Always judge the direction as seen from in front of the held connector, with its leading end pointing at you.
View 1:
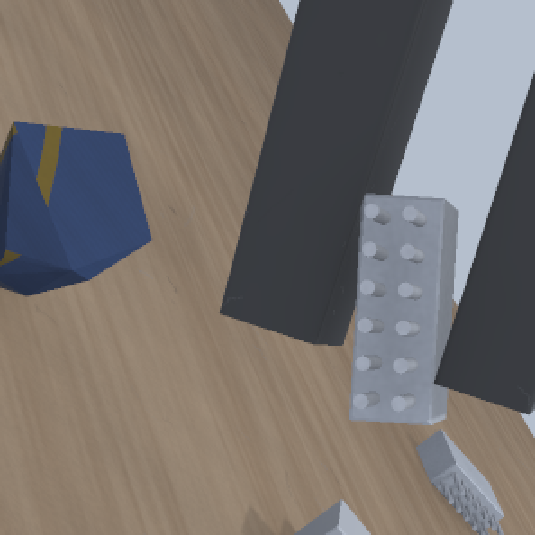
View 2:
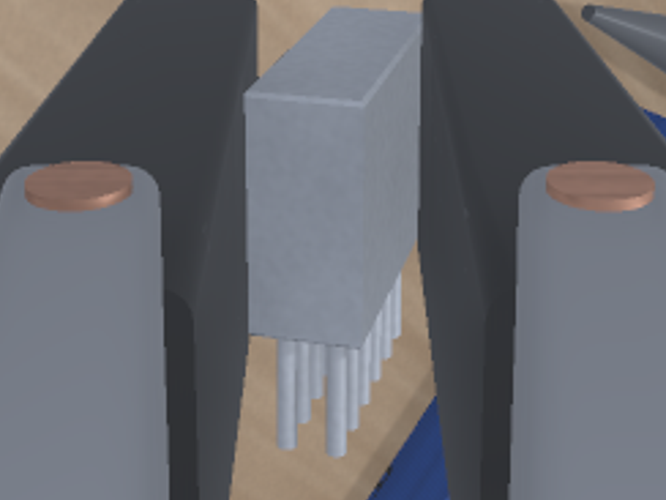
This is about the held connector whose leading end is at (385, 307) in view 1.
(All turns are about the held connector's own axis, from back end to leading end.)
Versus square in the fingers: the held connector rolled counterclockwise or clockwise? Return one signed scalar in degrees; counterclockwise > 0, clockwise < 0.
14
